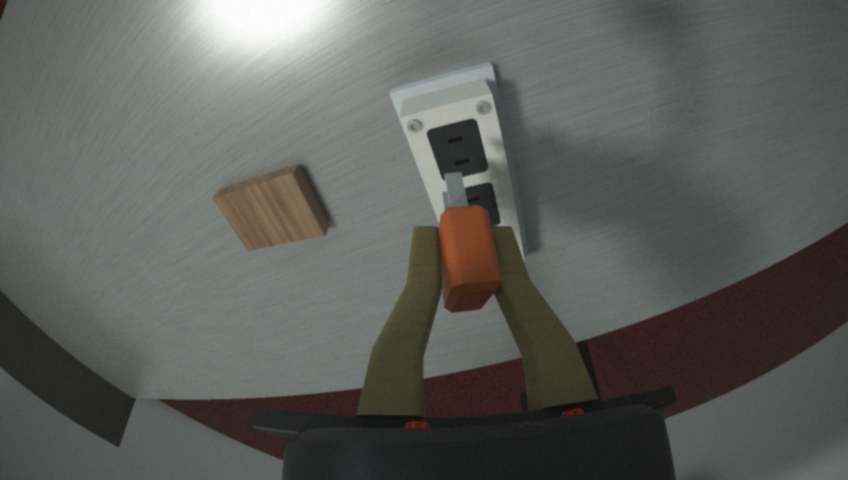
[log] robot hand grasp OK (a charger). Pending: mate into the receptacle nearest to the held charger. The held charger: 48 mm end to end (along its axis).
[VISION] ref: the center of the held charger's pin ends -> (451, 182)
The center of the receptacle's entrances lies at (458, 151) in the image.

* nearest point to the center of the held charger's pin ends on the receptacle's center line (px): (464, 194)
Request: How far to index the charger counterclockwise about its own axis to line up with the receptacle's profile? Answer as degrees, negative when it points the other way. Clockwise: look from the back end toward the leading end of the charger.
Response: +18
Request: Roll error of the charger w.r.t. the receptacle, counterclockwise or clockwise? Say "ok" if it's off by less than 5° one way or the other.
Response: clockwise
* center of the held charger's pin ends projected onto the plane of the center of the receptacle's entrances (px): (447, 141)
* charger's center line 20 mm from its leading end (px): (459, 228)
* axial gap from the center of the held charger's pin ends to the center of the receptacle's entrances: 36.9 mm
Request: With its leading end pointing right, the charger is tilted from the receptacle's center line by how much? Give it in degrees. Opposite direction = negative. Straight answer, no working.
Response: -4
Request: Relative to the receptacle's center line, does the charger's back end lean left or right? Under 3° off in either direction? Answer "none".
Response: right
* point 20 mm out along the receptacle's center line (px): (461, 172)
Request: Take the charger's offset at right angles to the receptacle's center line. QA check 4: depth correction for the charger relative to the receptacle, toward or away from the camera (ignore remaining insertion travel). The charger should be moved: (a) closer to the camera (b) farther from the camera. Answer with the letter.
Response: b
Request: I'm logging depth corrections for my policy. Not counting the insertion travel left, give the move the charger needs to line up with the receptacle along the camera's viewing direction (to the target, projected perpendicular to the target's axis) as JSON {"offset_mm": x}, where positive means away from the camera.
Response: {"offset_mm": 6.1}
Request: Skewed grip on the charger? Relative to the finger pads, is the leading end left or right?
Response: left
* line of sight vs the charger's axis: 57°
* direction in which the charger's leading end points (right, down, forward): [-0.11, -0.91, 0.40]
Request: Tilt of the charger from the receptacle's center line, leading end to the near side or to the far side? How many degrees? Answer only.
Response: 24° to the near side
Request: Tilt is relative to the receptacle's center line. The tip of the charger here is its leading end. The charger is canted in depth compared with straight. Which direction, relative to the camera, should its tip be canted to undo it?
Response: Away from the camera
